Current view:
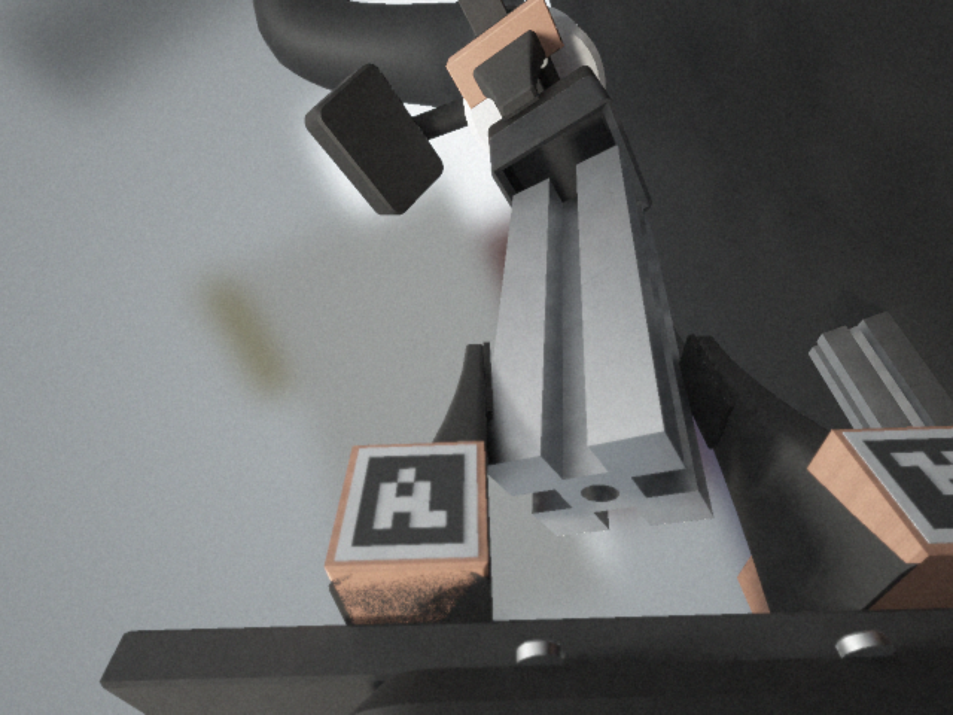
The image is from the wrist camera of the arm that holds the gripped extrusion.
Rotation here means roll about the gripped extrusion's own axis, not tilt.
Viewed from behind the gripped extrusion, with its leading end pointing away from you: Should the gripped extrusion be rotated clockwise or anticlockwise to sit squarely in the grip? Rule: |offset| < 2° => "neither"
clockwise
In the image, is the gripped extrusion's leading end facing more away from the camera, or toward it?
away
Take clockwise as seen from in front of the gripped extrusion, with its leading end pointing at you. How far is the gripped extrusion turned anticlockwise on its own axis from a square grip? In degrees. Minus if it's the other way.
-30
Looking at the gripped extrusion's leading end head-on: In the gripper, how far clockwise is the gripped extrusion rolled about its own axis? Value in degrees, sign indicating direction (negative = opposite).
30
